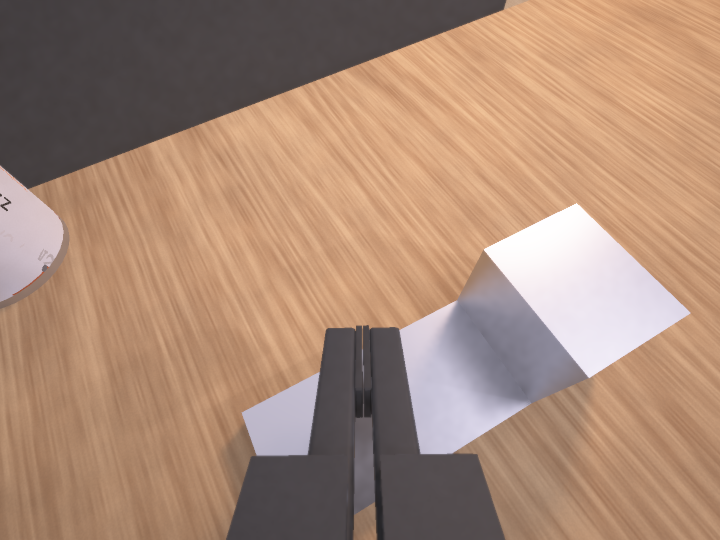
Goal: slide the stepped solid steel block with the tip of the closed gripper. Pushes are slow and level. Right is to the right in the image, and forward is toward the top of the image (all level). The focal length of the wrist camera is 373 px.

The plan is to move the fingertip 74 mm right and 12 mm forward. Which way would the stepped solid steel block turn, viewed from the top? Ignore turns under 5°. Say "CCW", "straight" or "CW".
CW
